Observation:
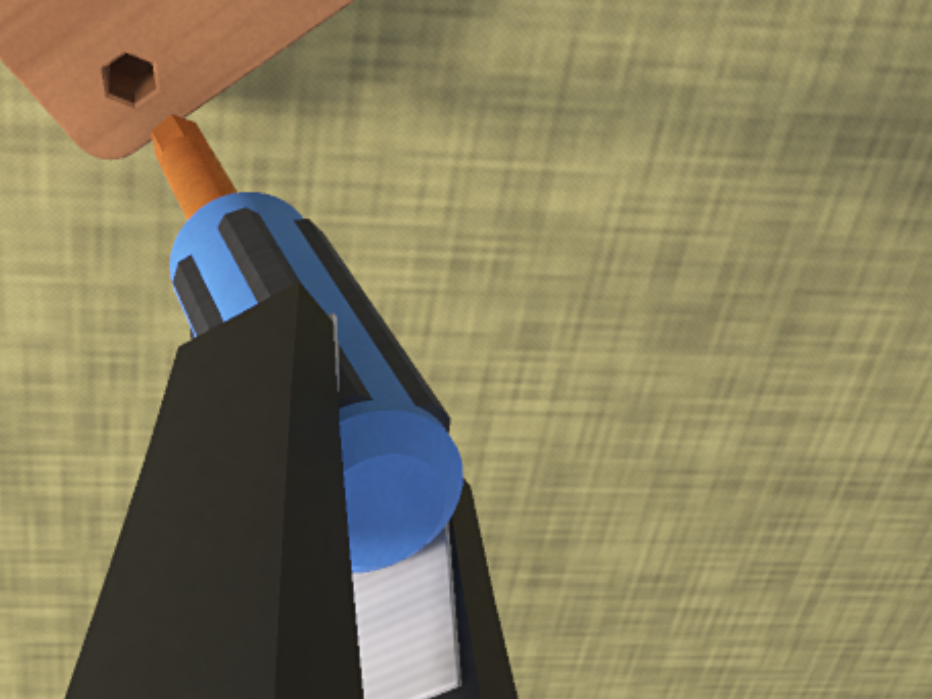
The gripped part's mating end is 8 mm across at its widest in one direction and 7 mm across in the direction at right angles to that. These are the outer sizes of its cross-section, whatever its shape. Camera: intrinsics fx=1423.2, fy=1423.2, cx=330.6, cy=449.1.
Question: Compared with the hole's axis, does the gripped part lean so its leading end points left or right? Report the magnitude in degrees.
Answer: 10° left
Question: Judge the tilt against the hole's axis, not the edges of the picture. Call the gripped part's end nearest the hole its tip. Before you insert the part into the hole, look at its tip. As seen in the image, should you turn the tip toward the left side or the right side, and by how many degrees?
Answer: The right side, 10 degrees
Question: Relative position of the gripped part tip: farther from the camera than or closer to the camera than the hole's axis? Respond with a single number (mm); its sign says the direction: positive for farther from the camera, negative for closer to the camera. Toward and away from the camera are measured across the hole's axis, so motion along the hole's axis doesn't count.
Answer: +7
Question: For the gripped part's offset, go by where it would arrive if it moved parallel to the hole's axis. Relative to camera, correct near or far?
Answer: Near
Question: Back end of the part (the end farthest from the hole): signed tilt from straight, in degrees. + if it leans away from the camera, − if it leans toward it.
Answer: -7°
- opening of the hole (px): x=130, y=79
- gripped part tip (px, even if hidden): x=174, y=137
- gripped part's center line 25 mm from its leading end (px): x=209, y=199
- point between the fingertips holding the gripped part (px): x=331, y=408
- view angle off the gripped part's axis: 23°
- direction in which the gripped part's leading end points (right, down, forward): [-0.28, -0.52, 0.80]
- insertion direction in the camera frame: [-0.10, -0.63, 0.77]
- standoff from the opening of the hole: 5 mm
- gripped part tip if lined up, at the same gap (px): x=130, y=95
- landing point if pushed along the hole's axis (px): x=174, y=122
